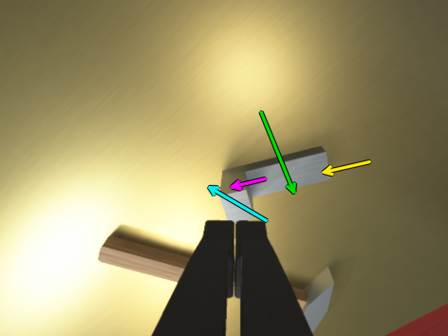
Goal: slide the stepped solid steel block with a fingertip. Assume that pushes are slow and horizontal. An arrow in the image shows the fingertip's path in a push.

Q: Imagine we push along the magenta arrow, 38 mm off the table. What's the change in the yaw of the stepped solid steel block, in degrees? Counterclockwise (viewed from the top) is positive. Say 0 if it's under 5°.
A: 12
